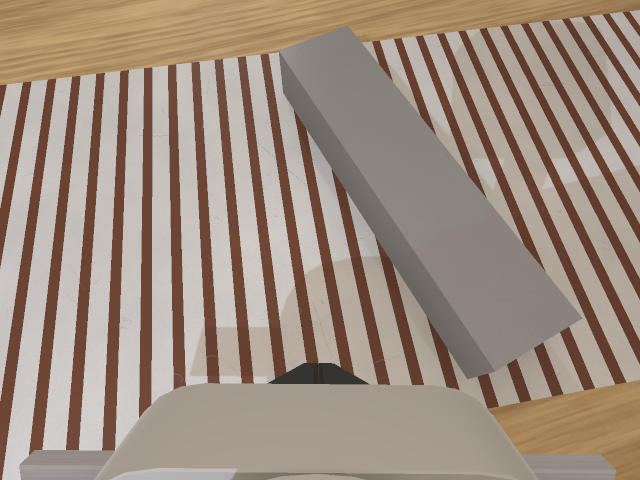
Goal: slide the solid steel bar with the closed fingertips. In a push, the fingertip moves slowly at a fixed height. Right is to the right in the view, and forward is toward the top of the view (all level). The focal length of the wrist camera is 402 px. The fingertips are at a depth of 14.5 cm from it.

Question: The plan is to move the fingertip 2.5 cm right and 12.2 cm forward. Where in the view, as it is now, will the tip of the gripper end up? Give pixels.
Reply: [370, 112]

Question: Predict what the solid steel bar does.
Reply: It slides, and turns clockwise by about 10° (seen from above).
